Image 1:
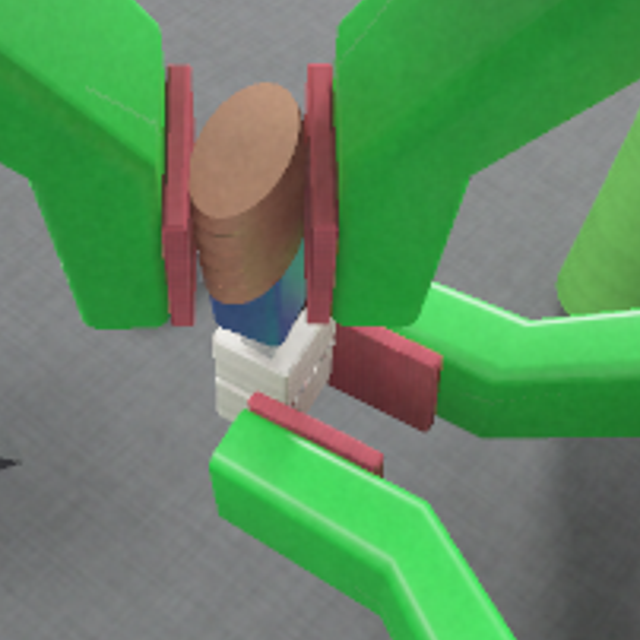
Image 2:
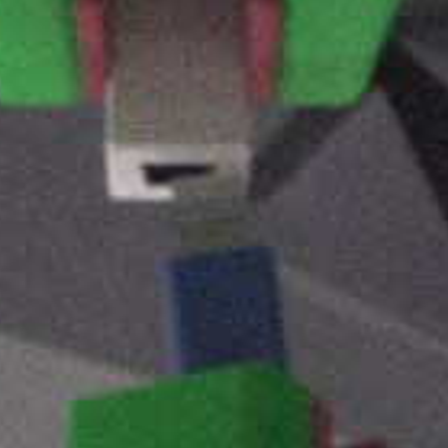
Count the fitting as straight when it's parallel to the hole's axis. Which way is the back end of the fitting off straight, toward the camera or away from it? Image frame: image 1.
Toward the camera, by 5°.
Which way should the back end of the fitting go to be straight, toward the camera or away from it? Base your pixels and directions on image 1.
Away from the camera, by 5°.
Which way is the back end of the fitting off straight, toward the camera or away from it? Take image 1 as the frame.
Toward the camera, by 5°.
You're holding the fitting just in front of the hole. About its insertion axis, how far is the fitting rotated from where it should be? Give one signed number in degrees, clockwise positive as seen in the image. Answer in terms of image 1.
-7°
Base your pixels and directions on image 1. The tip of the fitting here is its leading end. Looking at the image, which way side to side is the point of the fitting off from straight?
Right
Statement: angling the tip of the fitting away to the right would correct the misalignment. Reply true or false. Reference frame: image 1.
false
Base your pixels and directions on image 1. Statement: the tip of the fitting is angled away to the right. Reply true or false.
true
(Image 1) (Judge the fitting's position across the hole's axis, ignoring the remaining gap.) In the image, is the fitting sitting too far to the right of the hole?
No
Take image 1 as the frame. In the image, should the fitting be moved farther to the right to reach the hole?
Yes
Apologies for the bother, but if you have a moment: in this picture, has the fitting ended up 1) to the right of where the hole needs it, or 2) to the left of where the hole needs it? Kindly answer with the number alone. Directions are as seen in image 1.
2
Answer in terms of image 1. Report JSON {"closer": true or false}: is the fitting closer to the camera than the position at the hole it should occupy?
{"closer": true}
